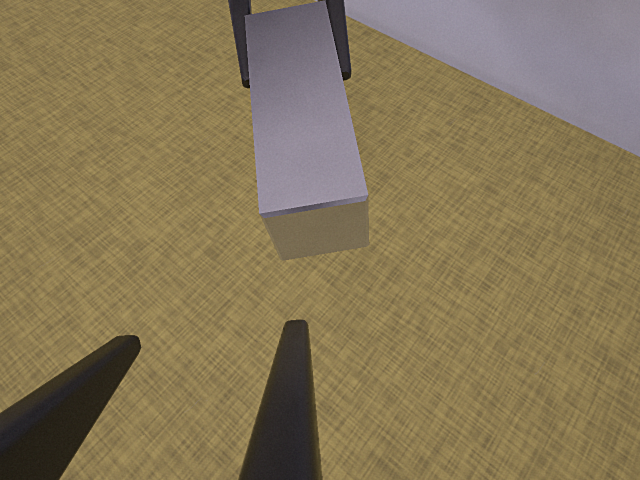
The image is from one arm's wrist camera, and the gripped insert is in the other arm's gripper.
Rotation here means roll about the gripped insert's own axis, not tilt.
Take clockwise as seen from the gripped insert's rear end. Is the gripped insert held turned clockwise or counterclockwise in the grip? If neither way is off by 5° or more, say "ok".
Clockwise
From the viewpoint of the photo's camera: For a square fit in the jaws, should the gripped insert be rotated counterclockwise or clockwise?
Clockwise
